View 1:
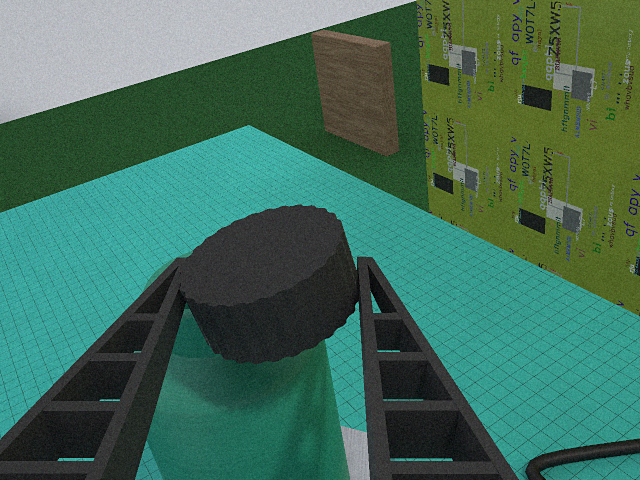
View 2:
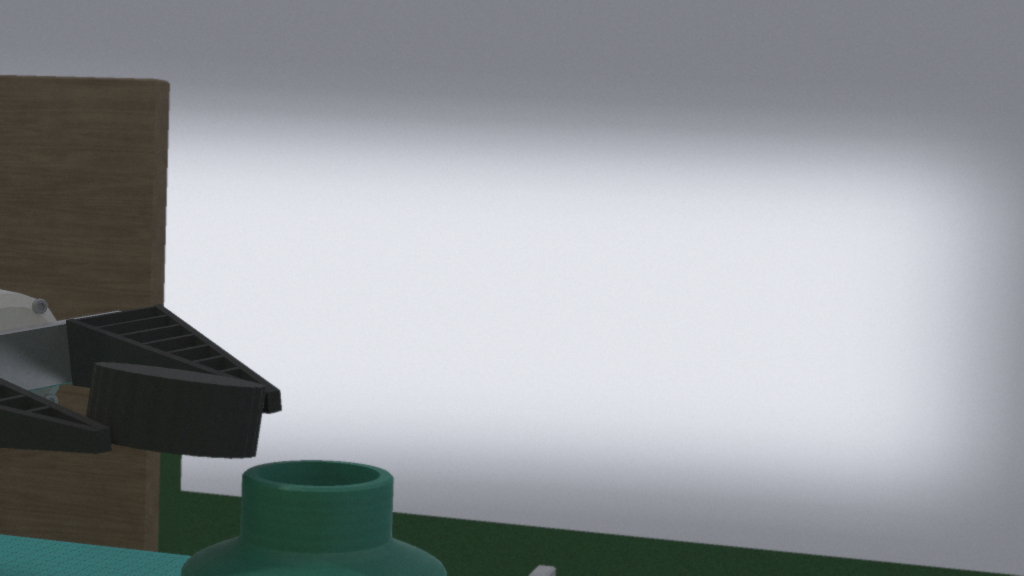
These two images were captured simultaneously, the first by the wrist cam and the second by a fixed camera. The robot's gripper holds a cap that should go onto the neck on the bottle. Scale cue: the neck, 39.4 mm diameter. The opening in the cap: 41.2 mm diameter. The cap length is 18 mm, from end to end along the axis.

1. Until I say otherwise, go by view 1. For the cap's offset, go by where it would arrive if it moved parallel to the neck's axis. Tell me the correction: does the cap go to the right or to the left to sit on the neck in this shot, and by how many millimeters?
To the left, 20.1 millimeters
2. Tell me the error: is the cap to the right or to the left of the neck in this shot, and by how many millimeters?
To the right, 20.1 millimeters
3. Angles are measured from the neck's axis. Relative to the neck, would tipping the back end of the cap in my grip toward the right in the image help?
Yes
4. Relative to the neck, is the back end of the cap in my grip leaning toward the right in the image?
No
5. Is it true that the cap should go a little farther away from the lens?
Yes
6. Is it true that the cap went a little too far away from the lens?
No
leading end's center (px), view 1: (282, 305)
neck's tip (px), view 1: (203, 277)
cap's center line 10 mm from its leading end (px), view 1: (270, 276)
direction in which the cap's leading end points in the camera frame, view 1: [0.28, 0.82, 0.50]
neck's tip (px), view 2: (318, 473)
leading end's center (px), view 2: (170, 444)
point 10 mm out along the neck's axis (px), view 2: (319, 435)
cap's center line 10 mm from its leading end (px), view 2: (176, 406)
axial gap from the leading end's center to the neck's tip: 5.7 mm
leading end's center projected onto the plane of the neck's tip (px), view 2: (170, 466)
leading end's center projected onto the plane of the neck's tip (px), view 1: (285, 321)
